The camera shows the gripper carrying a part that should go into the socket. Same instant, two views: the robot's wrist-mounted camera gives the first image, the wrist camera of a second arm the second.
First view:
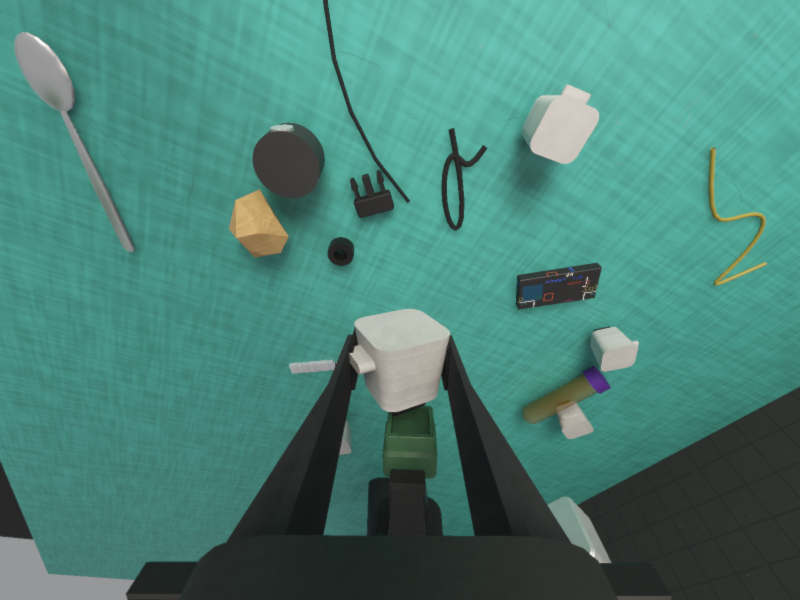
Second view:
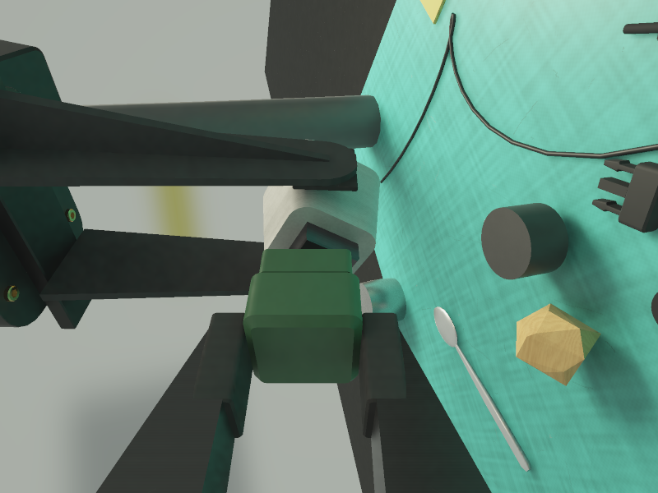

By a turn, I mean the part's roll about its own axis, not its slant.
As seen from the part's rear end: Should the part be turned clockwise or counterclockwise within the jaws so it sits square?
Clockwise

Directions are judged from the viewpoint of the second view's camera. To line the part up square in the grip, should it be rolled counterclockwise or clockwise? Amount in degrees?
27° counterclockwise

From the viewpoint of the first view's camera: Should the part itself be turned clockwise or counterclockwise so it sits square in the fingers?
Clockwise

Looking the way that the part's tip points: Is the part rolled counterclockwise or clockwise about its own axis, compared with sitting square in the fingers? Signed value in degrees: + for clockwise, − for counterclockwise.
-27
